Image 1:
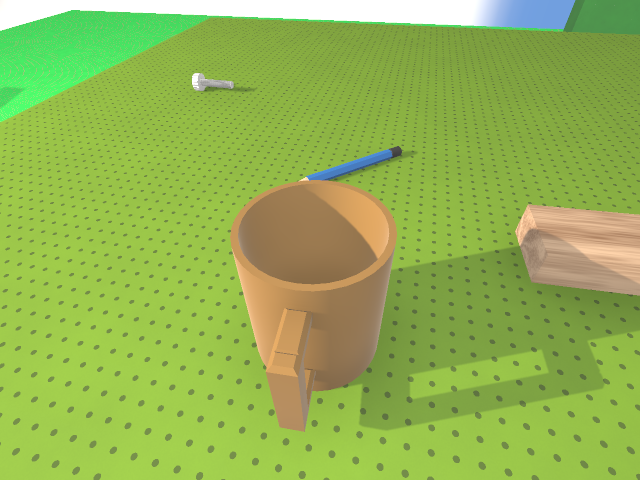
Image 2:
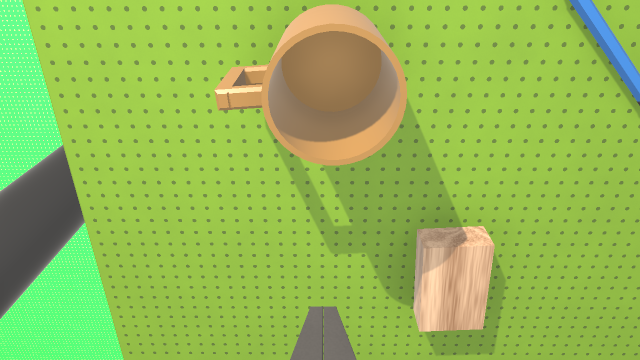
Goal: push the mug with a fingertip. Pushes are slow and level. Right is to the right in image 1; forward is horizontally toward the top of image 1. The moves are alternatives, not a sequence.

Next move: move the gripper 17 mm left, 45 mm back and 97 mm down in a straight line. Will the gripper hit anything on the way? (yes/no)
no

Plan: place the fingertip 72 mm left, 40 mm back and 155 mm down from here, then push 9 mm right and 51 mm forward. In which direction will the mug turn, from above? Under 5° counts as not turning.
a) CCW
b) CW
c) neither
b

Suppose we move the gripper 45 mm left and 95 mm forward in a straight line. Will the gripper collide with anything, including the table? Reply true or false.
false
